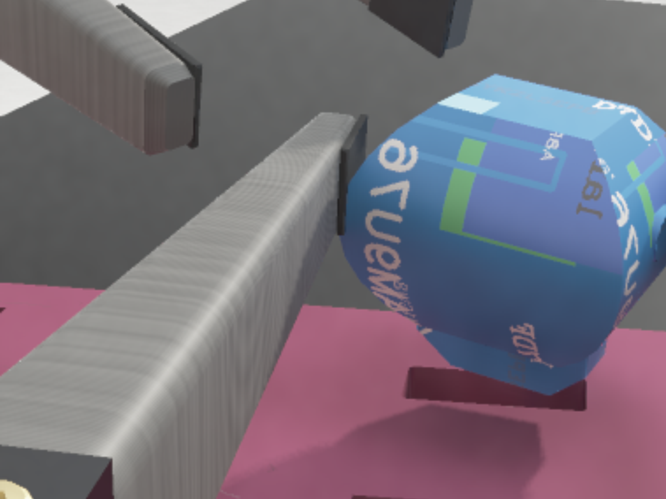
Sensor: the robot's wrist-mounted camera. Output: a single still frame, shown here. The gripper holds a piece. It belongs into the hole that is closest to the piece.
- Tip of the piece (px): (506, 372)
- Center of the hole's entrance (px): (496, 388)
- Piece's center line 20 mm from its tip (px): (522, 250)
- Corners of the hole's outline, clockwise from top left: (409, 365), (586, 378), (587, 411), (400, 398)
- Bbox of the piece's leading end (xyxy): [449, 349, 564, 395]
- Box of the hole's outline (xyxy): [400, 365, 587, 411]
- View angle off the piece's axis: 61 degrees
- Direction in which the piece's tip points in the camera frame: [-0.13, 0.89, 0.43]
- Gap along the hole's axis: 4.2 mm
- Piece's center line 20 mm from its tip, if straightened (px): (514, 248)
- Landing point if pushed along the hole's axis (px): (505, 396)
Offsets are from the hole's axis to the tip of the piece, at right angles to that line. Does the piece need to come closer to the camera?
No.
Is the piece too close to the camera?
Yes.
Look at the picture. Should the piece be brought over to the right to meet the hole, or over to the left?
left
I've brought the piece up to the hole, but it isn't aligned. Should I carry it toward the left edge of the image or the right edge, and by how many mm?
The left edge, 1.5 mm
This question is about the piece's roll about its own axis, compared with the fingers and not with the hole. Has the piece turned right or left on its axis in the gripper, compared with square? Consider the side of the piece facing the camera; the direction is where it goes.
Left
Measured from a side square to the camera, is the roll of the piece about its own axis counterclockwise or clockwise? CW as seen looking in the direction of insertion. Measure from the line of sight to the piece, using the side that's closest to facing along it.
Clockwise
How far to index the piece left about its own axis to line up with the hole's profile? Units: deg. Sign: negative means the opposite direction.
-20
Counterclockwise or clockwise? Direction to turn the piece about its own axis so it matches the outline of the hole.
Counterclockwise
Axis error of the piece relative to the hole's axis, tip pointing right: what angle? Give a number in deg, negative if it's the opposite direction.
-3
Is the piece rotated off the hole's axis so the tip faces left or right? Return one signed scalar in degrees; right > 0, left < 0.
-3
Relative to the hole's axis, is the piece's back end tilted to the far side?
No
